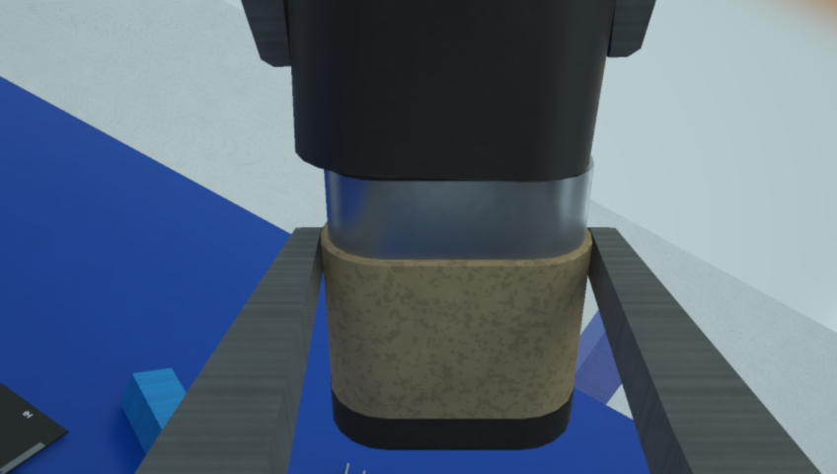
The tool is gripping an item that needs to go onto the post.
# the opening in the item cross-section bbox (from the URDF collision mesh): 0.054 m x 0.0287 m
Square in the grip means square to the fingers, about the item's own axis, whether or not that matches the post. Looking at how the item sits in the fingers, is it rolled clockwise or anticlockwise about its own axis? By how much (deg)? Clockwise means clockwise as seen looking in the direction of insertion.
0°
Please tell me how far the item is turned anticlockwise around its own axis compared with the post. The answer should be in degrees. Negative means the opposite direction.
-1
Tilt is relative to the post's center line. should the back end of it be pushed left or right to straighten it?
left
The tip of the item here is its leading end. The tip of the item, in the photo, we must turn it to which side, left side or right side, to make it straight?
right
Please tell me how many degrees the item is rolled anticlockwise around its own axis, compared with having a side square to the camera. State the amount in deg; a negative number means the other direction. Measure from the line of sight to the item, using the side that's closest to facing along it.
2
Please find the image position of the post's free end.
(457, 155)
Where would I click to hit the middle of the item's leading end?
(441, 149)
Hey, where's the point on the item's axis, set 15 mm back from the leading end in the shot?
(445, 73)
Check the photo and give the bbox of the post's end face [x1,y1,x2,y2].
[323, 133, 592, 181]
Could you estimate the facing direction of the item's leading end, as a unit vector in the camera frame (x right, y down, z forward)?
[-0.04, 0.90, 0.44]
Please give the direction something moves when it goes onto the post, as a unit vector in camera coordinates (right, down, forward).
[0.00, 0.90, 0.44]
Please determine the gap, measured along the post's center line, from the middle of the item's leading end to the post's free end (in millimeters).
1.2
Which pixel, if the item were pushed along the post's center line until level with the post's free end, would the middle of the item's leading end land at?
(441, 155)
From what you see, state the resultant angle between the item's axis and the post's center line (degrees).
2
